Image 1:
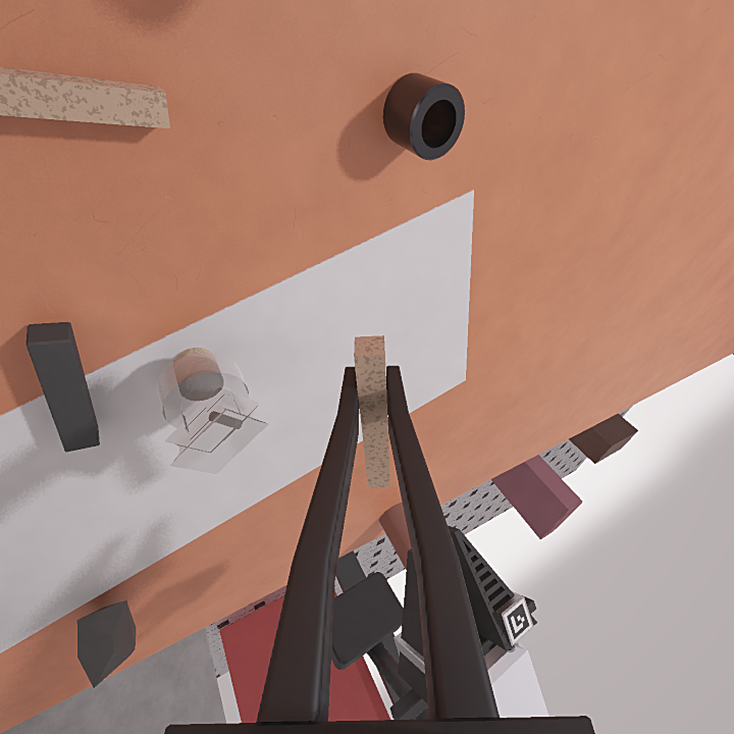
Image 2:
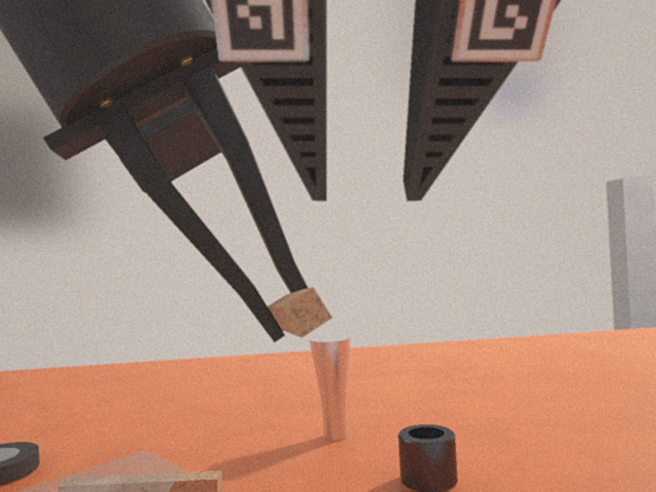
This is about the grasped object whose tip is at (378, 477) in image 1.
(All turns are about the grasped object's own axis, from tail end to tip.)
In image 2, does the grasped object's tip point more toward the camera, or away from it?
toward

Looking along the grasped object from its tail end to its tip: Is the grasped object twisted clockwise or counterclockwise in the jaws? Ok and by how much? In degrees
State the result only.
0°

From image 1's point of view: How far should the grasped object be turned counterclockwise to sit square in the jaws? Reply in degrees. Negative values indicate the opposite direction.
0

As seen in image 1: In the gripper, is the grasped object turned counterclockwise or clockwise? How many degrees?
0°
